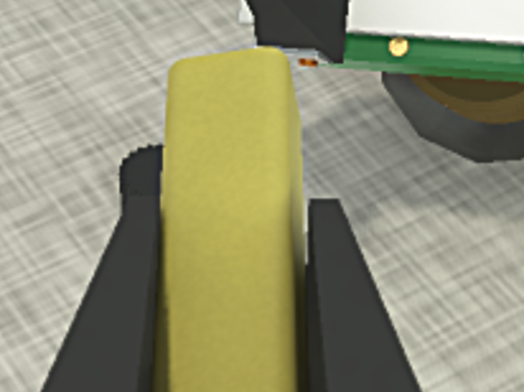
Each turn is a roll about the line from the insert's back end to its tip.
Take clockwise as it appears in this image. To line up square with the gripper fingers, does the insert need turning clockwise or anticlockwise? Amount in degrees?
10.9° clockwise
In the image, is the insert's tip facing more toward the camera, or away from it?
Away
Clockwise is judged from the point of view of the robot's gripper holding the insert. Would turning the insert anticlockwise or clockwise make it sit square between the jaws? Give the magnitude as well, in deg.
10.9° clockwise
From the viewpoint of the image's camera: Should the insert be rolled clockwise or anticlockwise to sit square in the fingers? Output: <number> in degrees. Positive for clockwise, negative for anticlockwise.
10.9
